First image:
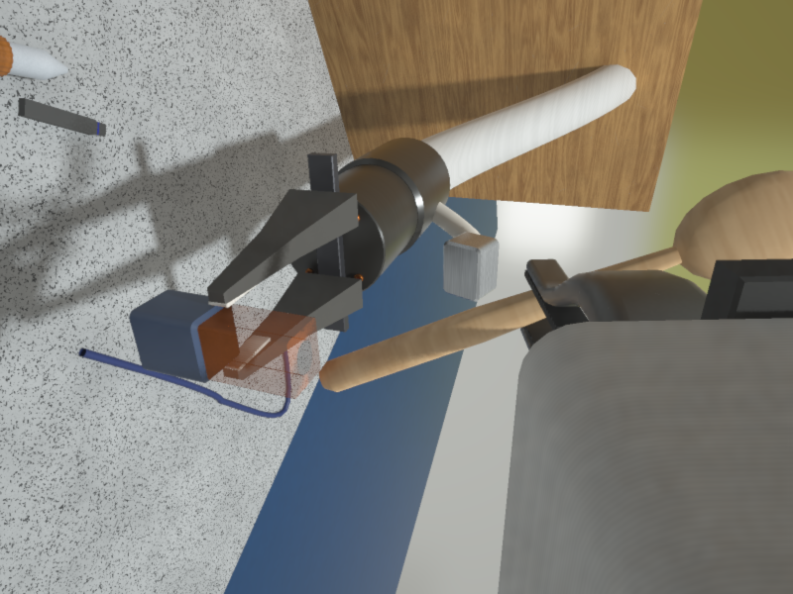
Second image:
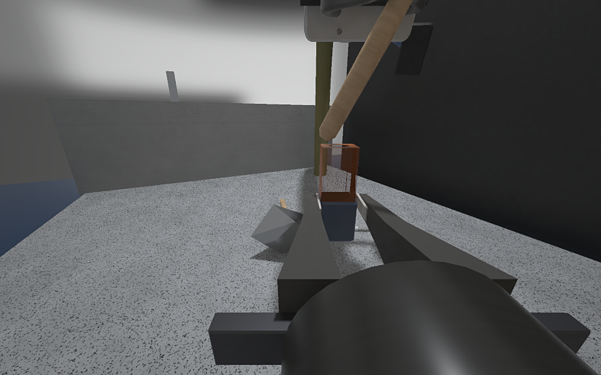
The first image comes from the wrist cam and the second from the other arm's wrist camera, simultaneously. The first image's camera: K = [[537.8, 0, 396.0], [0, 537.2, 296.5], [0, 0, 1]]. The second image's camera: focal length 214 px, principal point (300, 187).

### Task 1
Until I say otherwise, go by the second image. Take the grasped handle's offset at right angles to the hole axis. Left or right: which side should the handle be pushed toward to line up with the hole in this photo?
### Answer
right
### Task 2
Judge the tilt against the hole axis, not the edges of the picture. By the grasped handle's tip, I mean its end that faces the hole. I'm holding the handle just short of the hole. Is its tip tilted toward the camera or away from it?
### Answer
Away from the camera.
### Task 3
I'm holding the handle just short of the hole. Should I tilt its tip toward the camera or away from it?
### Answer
Toward the camera.
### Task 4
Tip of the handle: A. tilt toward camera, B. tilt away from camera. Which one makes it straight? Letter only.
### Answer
A
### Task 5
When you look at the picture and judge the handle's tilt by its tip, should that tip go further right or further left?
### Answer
The tip should go further right.
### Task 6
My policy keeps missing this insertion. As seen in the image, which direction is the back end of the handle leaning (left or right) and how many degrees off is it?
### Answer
Right, 27 degrees
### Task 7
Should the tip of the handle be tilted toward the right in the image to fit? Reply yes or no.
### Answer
yes
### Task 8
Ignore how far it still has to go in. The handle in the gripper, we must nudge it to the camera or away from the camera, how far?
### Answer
Away from the camera, 4 mm.
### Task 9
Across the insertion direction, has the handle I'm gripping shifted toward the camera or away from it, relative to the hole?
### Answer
It has shifted toward the camera.
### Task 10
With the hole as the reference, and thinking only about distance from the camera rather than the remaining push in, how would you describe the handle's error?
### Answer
Closer to the camera than the target
